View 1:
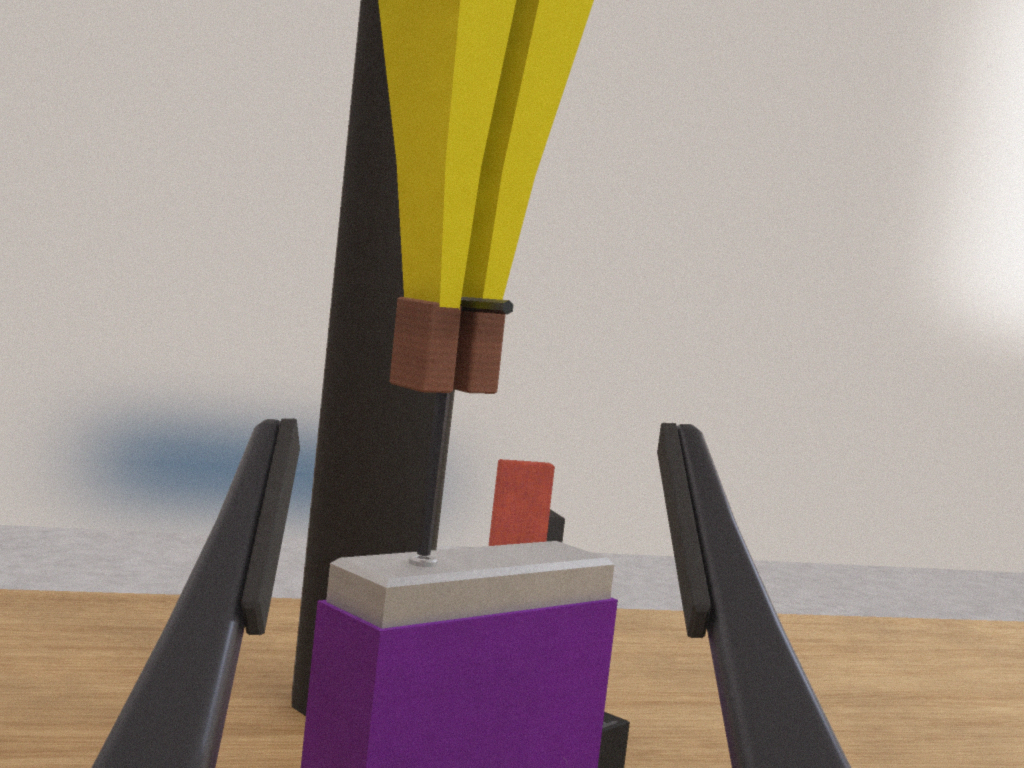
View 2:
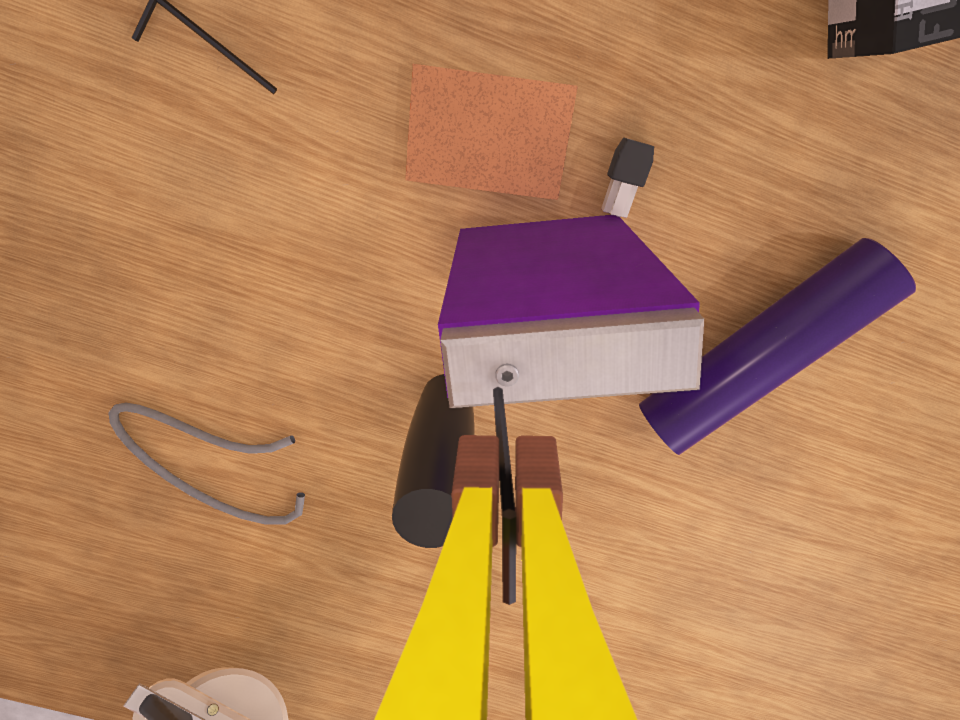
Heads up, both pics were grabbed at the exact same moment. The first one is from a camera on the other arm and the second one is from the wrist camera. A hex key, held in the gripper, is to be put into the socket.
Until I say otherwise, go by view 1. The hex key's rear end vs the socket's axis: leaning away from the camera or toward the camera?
away

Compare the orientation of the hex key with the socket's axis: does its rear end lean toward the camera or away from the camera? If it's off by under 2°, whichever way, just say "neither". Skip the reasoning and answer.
away

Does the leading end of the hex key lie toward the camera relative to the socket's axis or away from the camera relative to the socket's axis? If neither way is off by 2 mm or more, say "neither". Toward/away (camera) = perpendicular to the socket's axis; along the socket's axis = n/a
toward

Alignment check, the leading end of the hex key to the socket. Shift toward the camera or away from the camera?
away

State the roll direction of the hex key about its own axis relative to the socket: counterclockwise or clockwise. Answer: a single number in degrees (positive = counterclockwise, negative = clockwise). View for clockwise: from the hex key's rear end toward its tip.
-5
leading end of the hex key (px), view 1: (423,554)
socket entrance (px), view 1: (423,557)
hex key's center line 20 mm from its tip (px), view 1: (434,468)
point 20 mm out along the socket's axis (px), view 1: (432,473)
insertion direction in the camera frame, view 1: [-0.11, 0.99, 0.07]
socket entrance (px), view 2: (507,376)
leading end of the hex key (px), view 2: (497,391)
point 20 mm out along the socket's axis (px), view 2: (508,411)
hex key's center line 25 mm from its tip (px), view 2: (501,435)
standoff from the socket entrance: 1.7 mm
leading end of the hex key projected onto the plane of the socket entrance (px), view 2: (497,388)
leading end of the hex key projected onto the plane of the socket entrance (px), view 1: (422,561)

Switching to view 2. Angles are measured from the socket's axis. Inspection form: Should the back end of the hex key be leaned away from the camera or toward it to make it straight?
The back end should be leaned 2° away from the camera.
